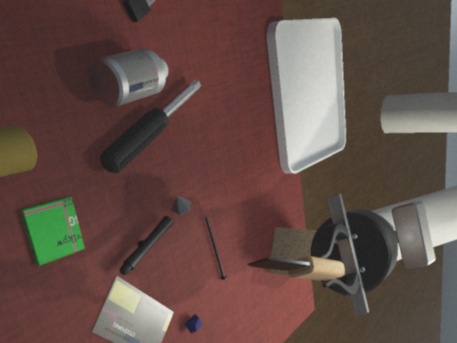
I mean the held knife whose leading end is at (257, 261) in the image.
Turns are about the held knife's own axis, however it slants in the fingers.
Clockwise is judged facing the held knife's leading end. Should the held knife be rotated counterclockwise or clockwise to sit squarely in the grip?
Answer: Clockwise
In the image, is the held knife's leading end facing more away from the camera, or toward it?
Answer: Toward
